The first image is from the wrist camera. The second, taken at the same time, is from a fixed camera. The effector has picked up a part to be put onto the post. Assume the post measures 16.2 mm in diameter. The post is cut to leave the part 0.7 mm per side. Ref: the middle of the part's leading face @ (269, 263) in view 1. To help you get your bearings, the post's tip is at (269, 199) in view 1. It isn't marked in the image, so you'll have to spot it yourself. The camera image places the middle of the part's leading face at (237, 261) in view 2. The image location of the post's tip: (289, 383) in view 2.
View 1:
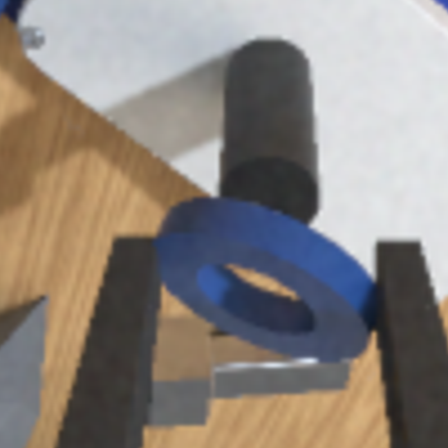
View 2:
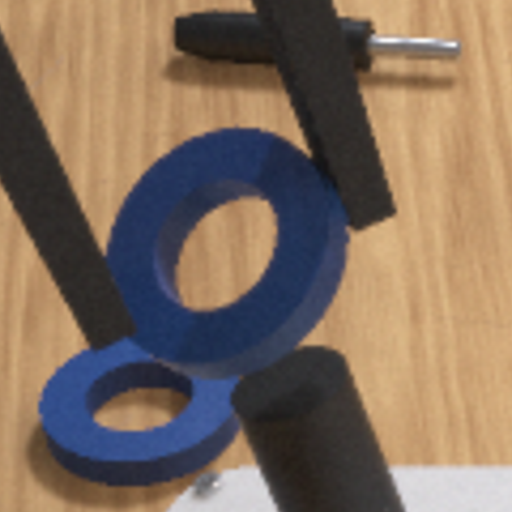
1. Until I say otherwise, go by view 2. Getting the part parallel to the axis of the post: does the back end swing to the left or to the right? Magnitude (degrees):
18° right
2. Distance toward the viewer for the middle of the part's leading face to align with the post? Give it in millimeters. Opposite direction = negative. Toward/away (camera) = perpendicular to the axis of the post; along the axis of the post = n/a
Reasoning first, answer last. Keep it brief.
View 2: leading end at (237, 261), post at (289, 383)
View 1: leading end at (269, 263), post at (269, 199)
Let g be the gap along the axis, d the offset away from view 2's camera, and s the offset to the right in view 2
s ≈ -0.2 mm
In view 2 it looks 16.7 mm out along the axis: 0.85 g + 0.53 d = 16.7
In view 1 it looks 8.7 mm out along the axis: 0.6 g - 0.79 d + 0.08 s = 8.7
Solving: g = 18.0 mm, d = 2.6 mm
Answer: 2.6
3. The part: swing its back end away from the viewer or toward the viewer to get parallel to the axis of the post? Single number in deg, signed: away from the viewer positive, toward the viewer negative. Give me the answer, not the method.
26
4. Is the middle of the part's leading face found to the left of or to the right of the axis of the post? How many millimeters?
0.2 mm left
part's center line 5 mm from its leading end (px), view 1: (257, 296)
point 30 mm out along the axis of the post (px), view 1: (269, 342)
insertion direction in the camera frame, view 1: [0.04, -0.41, 0.91]
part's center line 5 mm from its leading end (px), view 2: (217, 246)
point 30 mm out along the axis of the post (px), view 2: (210, 193)
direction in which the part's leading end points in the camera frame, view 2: [0.35, 0.28, 0.90]
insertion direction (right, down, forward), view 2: [0.23, 0.74, 0.64]
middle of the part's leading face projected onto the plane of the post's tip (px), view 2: (283, 373)
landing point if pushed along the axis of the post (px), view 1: (269, 185)
